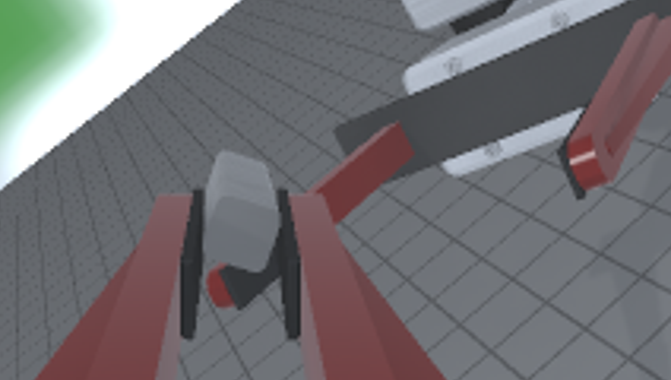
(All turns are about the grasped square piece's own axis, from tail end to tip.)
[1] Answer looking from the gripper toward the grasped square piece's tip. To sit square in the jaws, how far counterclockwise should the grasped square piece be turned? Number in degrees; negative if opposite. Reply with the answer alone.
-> 19
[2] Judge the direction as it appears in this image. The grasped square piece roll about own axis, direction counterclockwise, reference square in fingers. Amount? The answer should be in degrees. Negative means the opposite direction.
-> -19
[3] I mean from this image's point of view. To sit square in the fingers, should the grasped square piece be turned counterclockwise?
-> yes
